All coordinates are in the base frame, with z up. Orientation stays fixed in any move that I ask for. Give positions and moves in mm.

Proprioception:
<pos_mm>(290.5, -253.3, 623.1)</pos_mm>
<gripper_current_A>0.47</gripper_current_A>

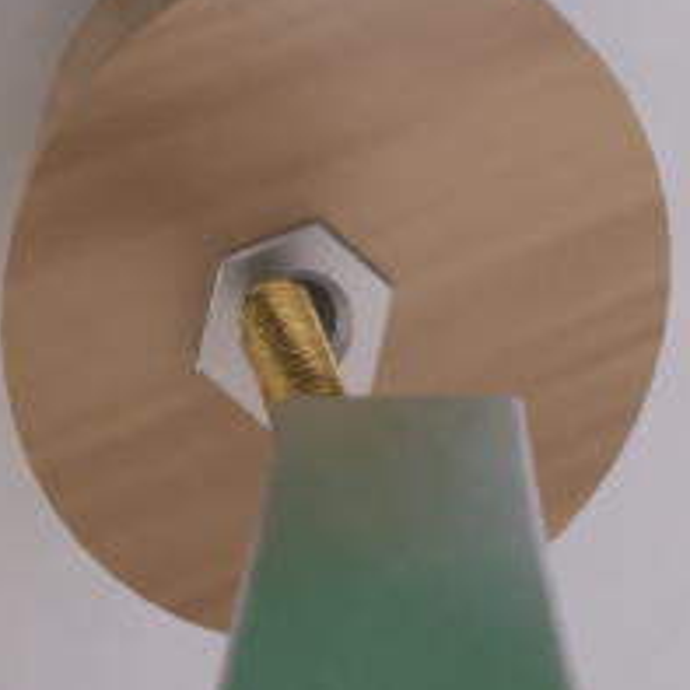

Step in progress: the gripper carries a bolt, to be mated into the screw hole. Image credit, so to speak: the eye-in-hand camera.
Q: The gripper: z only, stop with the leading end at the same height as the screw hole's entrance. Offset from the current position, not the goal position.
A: (0.0, 0.0, -3.3)
